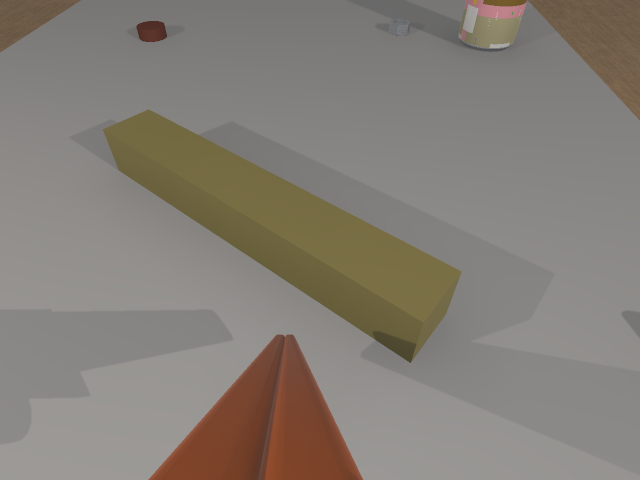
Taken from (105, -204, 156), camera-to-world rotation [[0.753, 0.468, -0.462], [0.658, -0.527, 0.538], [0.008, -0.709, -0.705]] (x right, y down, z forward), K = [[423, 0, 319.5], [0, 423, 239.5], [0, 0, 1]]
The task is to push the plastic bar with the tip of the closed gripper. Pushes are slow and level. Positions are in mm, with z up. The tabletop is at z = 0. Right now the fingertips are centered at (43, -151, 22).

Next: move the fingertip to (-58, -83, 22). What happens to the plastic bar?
It slides along with almost no turn.

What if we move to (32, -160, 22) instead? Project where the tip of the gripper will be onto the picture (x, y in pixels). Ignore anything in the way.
(244, 346)

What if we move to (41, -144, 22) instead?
(292, 331)

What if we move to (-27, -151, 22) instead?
(169, 252)

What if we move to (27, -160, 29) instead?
(231, 327)

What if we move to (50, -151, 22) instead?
(299, 358)

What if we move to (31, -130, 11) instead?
(300, 309)
